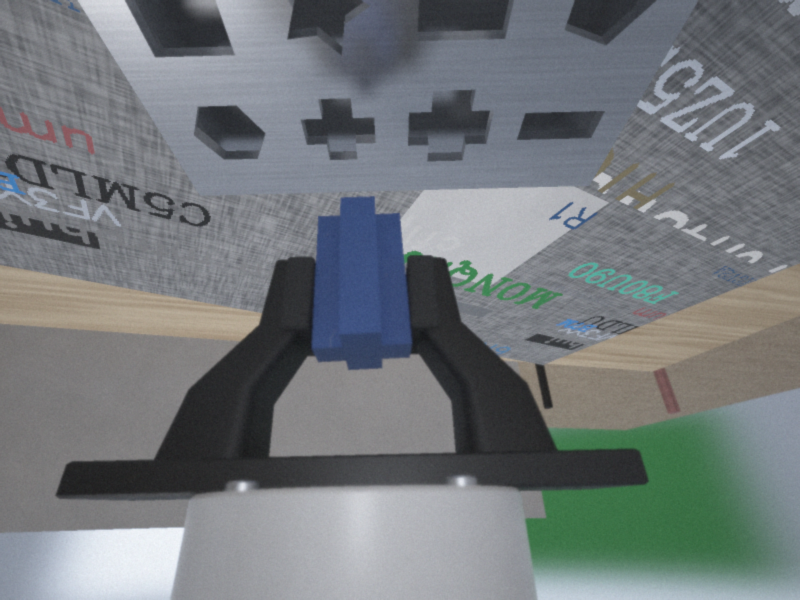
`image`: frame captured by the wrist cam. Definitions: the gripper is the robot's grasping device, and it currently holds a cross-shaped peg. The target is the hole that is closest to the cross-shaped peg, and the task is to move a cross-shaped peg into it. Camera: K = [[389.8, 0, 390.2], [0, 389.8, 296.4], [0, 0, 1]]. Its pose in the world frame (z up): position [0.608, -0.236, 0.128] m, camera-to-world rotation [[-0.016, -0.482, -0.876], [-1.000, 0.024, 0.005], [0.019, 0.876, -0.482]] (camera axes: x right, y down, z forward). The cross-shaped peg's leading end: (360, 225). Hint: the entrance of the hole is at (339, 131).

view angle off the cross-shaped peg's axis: 50°
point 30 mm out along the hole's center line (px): (334, 203)
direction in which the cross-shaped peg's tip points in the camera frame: [-0.06, -0.87, 0.50]
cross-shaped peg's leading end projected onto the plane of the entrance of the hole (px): (362, 135)
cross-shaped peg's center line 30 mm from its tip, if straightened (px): (357, 324)
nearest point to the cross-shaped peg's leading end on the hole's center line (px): (333, 222)
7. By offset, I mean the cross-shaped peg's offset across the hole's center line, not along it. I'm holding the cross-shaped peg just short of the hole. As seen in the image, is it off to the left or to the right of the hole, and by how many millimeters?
To the right, 7.3 mm
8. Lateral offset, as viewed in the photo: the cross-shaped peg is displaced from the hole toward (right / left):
Right
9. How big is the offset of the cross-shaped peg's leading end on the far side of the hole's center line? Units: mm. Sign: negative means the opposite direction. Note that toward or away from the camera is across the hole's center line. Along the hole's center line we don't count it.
0.5
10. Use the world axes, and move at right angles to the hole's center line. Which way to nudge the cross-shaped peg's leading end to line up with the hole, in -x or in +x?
+x
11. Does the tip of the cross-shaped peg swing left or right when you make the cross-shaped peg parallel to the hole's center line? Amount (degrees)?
right, 2°
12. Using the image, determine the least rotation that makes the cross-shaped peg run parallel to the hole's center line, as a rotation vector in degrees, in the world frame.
[-2, -1, 0]
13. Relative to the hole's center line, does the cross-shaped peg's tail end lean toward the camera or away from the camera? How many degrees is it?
toward, 1°
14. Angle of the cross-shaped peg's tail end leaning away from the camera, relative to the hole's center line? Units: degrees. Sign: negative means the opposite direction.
-1
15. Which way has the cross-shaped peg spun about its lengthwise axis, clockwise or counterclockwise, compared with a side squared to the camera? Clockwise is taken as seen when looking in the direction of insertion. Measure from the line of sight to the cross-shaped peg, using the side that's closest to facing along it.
counterclockwise
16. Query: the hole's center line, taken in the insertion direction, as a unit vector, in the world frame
[0.00, 0.00, -1.00]
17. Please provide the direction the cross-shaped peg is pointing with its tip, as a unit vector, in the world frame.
[-0.02, 0.04, -1.00]
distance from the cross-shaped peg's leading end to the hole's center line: 7.3 mm
